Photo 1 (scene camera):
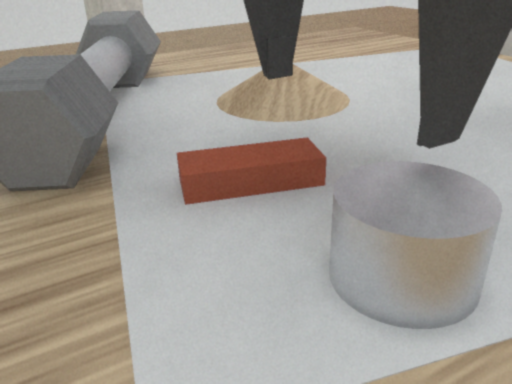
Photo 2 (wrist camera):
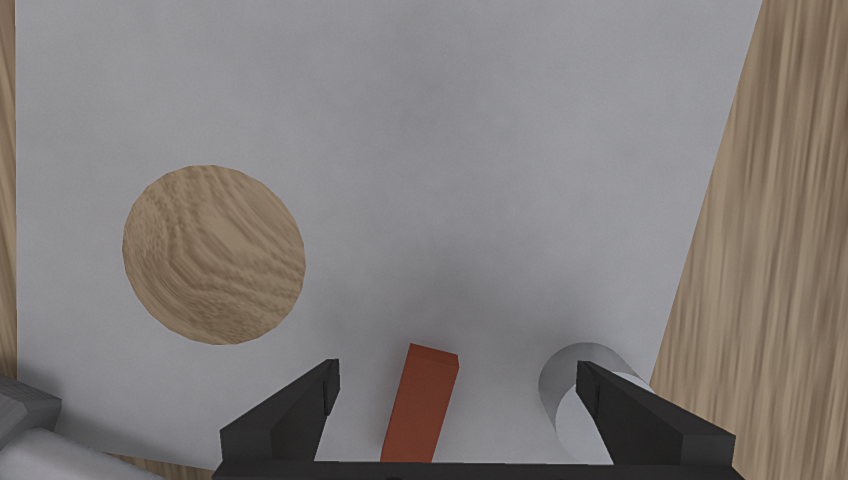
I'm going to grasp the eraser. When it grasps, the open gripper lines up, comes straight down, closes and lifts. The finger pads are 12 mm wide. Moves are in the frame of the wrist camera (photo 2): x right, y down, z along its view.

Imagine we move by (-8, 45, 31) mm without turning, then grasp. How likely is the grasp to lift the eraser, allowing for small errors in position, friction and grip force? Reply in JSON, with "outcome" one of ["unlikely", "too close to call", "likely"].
{"outcome": "likely"}

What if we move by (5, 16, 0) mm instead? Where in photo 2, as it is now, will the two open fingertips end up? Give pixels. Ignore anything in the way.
(353, 417) and (590, 420)

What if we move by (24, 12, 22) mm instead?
(408, 386) and (614, 388)

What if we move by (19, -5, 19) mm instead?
(395, 348) and (605, 349)

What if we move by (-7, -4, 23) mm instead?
(333, 345) and (538, 347)

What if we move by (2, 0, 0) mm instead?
(346, 373) and (582, 375)

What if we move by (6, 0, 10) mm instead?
(361, 365) and (582, 367)

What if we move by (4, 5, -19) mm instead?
(339, 409) and (609, 411)
